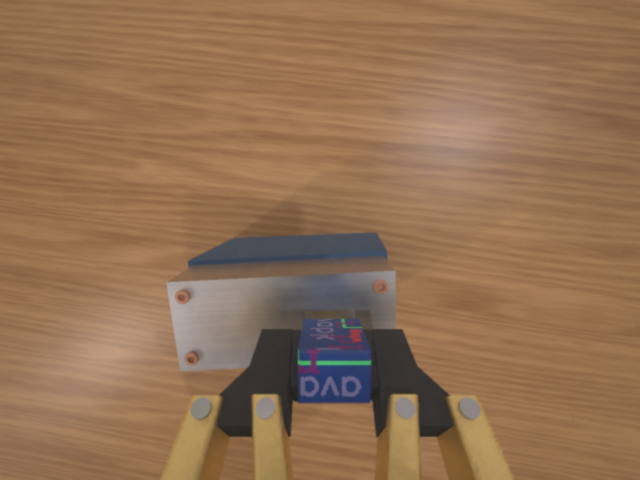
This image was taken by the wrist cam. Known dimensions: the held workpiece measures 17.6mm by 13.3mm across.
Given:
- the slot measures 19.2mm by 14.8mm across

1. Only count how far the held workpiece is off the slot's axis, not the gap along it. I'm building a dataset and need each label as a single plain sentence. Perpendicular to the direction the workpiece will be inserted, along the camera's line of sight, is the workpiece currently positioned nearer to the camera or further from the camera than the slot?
It is positioned nearer to the camera.

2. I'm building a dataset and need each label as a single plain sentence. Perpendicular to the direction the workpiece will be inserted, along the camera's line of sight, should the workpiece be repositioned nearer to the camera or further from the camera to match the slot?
It should be repositioned further from the camera.

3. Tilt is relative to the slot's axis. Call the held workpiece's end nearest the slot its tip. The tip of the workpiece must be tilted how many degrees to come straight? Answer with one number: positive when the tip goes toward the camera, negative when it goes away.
+8.7°

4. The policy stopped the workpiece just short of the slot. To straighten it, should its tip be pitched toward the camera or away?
Its tip should be pitched toward the camera.

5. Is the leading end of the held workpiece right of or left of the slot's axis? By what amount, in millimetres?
Right, 0.4 mm
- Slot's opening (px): (329, 328)
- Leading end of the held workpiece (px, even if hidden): (331, 338)
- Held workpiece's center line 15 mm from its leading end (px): (332, 358)
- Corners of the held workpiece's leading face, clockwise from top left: (306, 320), (356, 320), (356, 356), (306, 356)
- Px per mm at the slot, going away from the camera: 2.5
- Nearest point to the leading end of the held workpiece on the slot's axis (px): (330, 346)
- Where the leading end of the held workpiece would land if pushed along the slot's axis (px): (329, 321)
